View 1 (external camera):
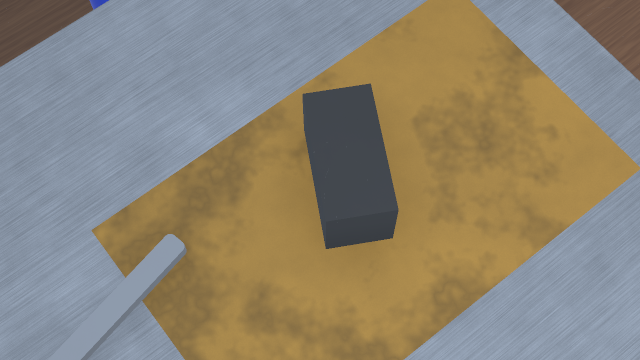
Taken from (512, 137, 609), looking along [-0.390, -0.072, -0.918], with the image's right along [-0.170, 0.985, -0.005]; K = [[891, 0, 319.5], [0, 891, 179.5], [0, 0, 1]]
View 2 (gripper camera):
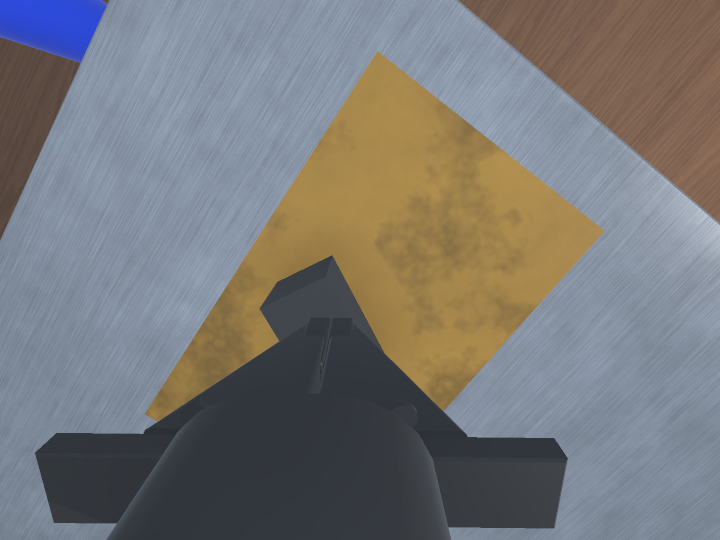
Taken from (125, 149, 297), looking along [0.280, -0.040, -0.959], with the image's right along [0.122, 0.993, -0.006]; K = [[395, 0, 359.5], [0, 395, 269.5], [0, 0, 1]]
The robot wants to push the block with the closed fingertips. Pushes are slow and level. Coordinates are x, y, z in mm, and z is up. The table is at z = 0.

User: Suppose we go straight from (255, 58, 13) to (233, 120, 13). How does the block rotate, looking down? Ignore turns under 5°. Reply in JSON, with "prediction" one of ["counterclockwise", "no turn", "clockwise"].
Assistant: {"prediction": "clockwise"}
